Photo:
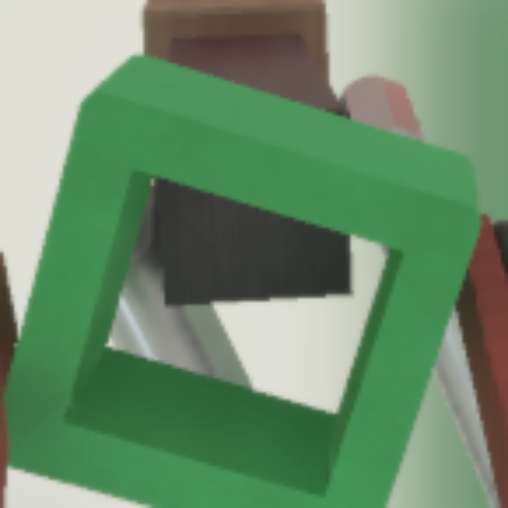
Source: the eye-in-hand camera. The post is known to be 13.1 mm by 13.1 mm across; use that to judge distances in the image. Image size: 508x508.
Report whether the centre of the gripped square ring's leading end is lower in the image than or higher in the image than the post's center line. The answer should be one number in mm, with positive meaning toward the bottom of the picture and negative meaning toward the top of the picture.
3.8
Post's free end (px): (254, 209)
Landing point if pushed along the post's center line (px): (254, 262)
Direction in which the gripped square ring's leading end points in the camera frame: [-0.01, -0.28, 0.96]
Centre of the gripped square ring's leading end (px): (255, 271)
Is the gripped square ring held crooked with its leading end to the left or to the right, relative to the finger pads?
Right
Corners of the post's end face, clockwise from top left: (151, 119), (345, 110), (353, 295), (164, 306)
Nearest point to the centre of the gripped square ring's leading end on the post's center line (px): (255, 216)
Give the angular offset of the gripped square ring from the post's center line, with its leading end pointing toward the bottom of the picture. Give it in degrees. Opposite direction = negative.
-3.0
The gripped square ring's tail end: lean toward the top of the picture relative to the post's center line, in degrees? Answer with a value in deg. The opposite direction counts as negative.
-3.0
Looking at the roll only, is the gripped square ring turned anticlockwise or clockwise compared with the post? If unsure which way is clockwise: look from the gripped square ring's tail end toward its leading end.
Clockwise
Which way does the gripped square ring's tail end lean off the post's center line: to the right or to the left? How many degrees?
Left, 7.2 deg
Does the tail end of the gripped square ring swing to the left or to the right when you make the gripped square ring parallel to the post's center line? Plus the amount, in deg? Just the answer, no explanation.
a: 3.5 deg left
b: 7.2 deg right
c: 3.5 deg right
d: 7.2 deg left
b
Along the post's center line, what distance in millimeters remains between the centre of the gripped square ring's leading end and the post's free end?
Can't tell exactly when looking along the axis: probably 0 to 13 mm. A look from the side would help.
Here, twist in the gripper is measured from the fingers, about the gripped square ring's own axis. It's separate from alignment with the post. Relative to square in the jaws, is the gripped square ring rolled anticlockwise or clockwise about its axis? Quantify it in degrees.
Clockwise, 19.9 deg
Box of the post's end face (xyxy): [151, 110, 353, 306]
